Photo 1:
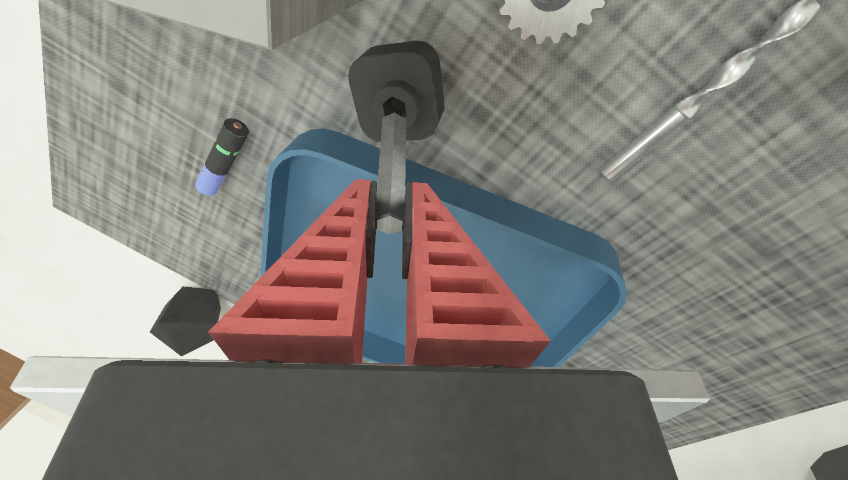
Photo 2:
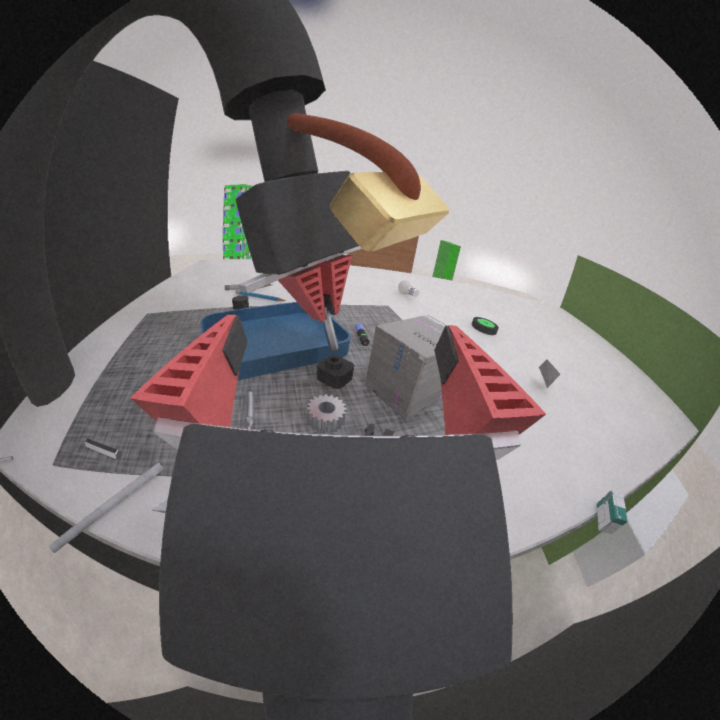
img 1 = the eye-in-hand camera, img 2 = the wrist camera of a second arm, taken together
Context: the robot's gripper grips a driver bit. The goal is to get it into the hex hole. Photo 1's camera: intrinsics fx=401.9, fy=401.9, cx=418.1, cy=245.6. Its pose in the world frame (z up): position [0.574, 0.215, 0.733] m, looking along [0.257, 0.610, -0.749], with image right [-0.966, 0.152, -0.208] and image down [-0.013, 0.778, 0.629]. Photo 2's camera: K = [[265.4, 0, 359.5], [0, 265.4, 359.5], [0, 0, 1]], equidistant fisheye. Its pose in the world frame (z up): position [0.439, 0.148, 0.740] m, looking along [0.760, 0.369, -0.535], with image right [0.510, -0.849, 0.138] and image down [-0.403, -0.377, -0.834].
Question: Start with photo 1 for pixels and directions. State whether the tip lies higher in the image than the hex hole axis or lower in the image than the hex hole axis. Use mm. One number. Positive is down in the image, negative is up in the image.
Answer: -1.1
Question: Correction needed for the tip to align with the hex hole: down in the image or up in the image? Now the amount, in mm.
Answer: 1.1 mm down
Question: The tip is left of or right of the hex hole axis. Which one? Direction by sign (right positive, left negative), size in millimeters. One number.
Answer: 3.4
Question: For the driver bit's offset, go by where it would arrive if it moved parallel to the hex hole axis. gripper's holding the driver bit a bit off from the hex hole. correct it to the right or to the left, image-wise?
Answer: to the left
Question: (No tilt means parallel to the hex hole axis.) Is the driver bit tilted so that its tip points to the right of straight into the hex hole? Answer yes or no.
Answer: no
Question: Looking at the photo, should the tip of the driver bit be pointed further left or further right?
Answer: It should be pointed further right.
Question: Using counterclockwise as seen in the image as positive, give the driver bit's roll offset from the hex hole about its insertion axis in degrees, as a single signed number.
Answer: -15
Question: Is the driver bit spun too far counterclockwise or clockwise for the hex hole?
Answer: Clockwise
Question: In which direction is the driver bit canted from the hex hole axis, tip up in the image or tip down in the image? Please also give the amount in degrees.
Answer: 13 degrees up
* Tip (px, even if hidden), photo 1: [394, 123]
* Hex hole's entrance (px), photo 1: [394, 109]
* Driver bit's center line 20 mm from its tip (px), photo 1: [392, 166]
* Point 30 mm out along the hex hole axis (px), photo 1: [368, 148]
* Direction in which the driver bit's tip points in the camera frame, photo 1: [-0.01, -0.80, 0.60]
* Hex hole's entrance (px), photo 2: [334, 359]
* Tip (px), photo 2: [334, 349]
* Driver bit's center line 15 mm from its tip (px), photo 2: [330, 334]
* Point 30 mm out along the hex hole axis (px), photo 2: [337, 331]
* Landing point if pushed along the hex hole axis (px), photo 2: [332, 361]
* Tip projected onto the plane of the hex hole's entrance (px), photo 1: [404, 107]
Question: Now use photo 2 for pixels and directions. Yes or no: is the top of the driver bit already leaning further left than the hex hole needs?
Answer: yes
